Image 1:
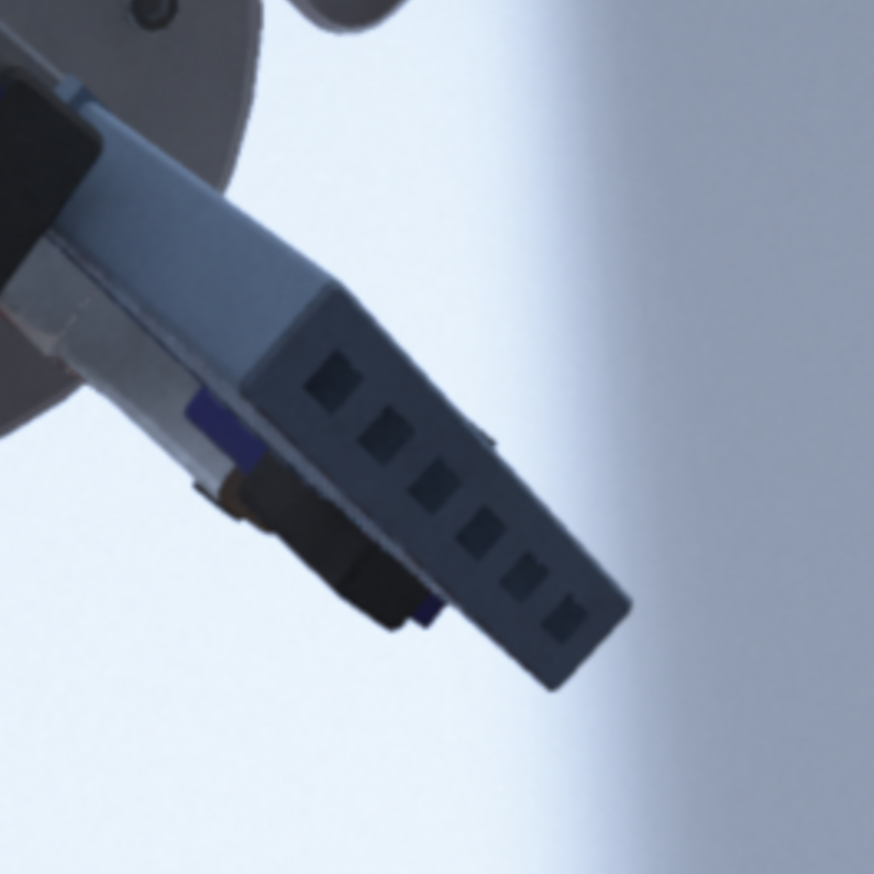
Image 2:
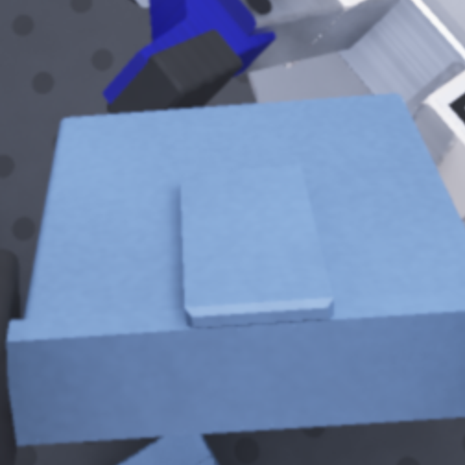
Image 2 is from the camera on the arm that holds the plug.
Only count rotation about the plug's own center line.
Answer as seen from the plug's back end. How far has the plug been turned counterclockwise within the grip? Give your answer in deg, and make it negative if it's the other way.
5.4

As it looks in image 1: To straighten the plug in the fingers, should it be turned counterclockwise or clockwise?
Counterclockwise

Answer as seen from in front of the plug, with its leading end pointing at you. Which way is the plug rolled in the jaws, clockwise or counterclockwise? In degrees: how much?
5.4° clockwise
